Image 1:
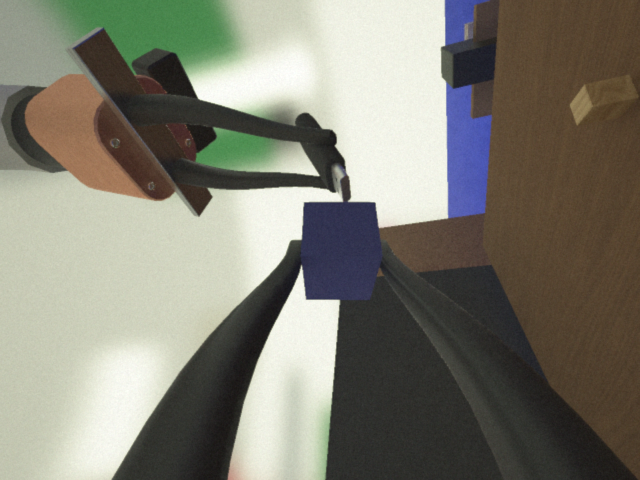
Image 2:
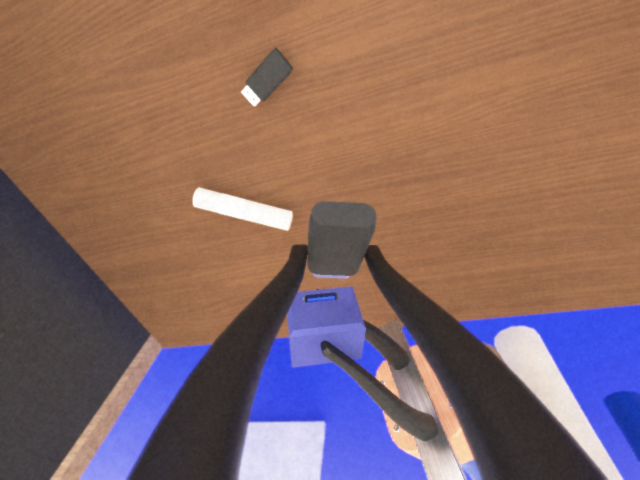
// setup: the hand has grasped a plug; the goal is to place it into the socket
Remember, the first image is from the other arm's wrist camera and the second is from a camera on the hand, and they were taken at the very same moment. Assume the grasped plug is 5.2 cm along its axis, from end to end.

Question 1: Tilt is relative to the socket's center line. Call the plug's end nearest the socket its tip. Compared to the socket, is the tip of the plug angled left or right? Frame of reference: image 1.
Right.
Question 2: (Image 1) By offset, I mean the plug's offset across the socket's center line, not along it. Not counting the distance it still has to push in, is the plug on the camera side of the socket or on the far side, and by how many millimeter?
On the camera side, 4.9 mm.
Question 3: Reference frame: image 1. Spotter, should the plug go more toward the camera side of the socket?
No
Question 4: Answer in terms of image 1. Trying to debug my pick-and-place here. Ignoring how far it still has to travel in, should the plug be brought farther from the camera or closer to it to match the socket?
Farther
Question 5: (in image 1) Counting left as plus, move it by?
-1.7 mm
